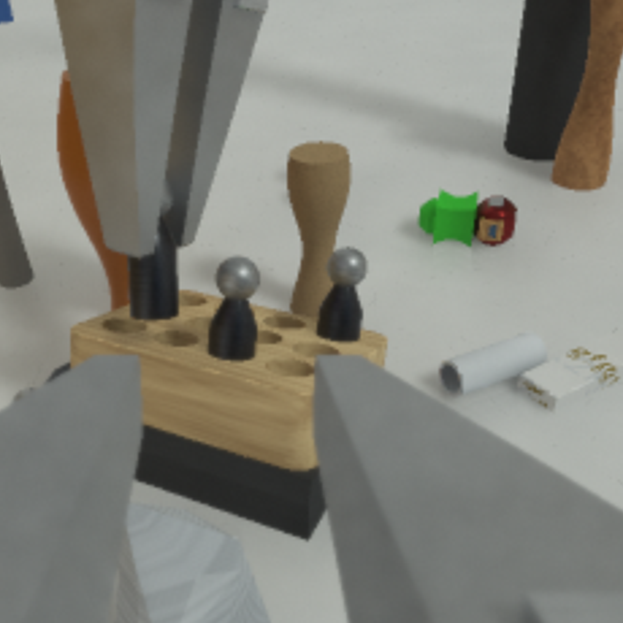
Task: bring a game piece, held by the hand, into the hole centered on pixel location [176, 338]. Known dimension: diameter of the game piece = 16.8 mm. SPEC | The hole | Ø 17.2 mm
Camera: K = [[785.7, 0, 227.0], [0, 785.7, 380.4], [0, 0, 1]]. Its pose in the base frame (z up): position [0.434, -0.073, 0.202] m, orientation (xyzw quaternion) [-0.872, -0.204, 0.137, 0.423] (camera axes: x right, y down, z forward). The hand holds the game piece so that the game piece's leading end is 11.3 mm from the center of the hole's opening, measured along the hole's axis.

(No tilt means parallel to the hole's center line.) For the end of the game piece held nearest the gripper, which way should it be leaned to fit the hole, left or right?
right
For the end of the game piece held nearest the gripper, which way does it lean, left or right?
left
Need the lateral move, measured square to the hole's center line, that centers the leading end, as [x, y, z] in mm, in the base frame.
[1.1, 12.7, -4.0]
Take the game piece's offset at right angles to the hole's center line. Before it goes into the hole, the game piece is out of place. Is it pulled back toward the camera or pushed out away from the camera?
Pulled back
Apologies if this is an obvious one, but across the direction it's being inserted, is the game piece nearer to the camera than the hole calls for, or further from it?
nearer
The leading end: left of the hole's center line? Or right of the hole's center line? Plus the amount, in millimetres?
left, 7.9 mm
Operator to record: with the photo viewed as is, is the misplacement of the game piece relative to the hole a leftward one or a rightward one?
Leftward
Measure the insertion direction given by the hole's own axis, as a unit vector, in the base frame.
[0.00, -0.30, -0.95]
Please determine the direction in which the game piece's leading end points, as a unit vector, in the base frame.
[0.13, -0.35, -0.93]
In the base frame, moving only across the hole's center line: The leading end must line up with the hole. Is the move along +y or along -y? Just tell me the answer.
+y
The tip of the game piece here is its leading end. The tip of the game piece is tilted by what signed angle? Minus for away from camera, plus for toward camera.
+6.7°
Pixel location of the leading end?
(154, 316)
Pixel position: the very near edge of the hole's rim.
(176, 346)
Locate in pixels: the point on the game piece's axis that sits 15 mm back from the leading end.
(153, 272)
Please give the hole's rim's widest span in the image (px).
48 px
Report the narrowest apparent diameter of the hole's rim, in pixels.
15 px
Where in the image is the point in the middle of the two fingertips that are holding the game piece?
(150, 248)
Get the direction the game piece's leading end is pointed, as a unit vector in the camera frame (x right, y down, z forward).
[0.01, 0.96, 0.27]
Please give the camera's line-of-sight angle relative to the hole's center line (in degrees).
71.1 degrees
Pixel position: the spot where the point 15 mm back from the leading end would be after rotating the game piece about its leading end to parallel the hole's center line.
(156, 273)
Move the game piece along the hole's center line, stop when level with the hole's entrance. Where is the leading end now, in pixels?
(153, 347)
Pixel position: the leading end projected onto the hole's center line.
(178, 308)
